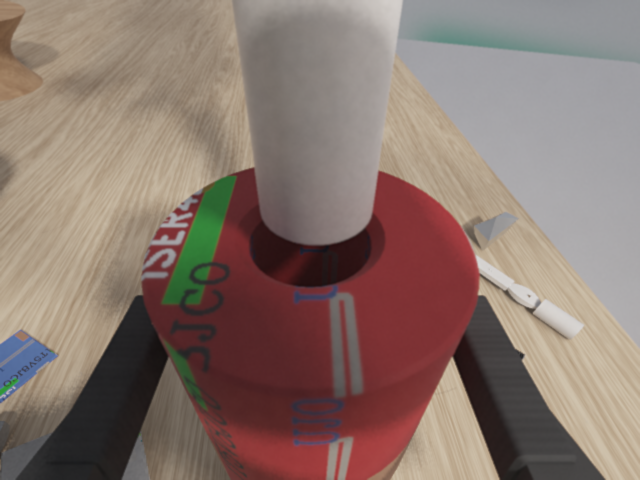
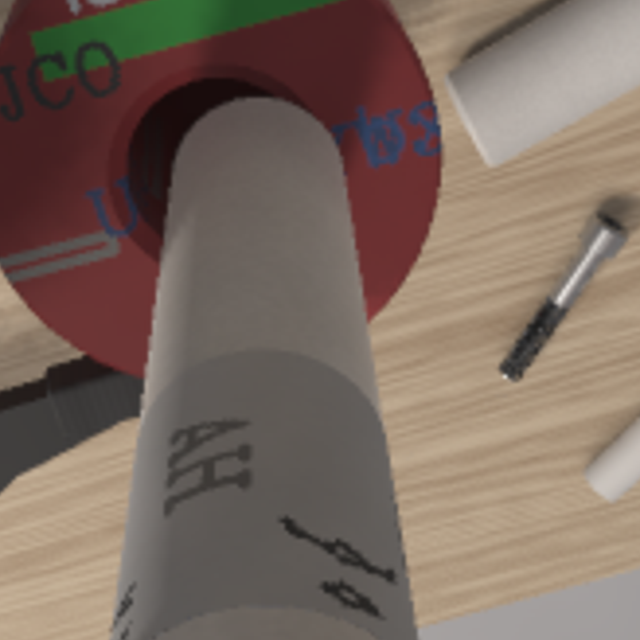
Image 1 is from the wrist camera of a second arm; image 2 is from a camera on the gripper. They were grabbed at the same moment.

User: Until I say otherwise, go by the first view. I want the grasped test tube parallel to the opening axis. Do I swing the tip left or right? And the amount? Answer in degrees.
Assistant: 0°

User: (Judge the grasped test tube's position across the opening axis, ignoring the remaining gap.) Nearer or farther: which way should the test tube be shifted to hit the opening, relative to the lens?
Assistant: Nearer

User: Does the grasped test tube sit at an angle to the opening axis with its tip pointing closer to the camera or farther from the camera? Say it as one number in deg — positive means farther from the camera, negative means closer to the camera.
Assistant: +3

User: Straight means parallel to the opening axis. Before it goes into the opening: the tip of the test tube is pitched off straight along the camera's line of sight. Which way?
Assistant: Away from the lens
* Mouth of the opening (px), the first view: (310, 232)
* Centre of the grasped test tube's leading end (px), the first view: (316, 210)
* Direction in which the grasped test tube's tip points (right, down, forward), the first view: [0.01, 0.72, 0.70]
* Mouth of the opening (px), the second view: (219, 176)
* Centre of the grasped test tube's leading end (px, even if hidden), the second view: (258, 179)
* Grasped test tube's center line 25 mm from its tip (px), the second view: (259, 284)
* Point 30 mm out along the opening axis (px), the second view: (228, 304)
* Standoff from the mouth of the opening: 1.2 mm
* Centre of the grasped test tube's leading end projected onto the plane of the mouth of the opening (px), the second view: (257, 175)
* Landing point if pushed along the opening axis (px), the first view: (316, 216)

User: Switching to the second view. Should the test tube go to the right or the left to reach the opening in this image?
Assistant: The left

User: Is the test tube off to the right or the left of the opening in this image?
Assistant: The right
